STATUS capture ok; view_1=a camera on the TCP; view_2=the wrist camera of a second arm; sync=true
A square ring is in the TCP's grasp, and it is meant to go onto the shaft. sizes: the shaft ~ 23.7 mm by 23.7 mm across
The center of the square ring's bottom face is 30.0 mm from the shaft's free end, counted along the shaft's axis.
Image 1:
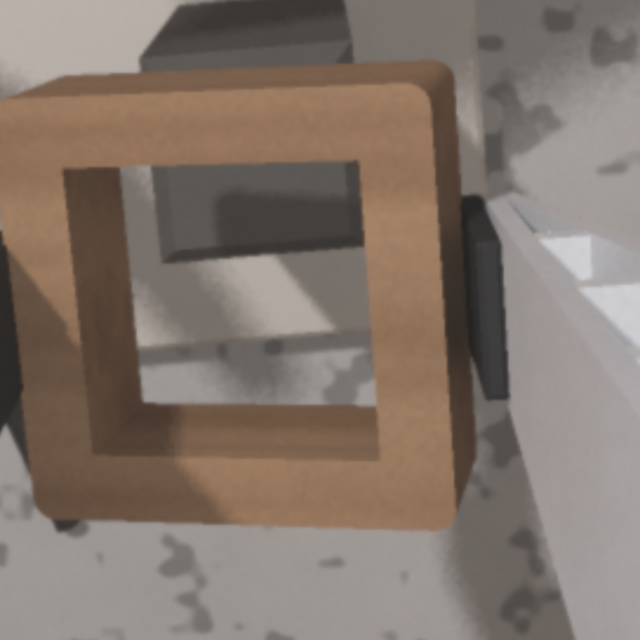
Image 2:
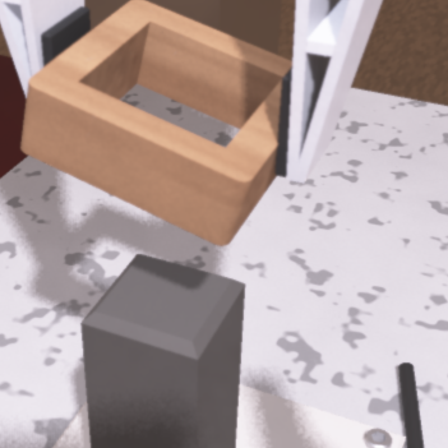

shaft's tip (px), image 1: [254, 157]
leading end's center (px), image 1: [261, 271]
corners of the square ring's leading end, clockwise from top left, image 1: [48, 75], [454, 58], [478, 470], [89, 461]
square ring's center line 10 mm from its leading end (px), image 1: [231, 303]
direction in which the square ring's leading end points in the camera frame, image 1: [0.23, -0.20, 0.95]
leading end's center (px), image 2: [168, 143]
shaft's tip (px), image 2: [164, 294]
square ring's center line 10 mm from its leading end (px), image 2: [180, 95]
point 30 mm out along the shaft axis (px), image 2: [163, 157]
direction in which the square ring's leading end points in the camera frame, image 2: [-0.17, 0.72, 0.67]
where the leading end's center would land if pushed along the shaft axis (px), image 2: [169, 279]
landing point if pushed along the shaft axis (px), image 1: [270, 197]
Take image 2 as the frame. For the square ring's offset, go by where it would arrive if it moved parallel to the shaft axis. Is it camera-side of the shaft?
No.
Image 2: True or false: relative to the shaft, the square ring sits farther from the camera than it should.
True
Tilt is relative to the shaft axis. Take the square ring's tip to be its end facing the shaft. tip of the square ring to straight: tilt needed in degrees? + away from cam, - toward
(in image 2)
-7°
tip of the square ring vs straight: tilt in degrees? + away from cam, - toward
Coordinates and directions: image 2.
+7°
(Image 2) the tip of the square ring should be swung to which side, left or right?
right
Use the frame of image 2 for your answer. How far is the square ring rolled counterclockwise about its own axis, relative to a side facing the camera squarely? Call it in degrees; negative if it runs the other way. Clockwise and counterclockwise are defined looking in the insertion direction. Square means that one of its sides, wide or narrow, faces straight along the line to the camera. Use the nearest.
-17
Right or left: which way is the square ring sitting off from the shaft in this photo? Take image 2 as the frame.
right
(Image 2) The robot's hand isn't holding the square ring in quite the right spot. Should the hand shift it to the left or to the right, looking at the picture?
It should shift it to the left.
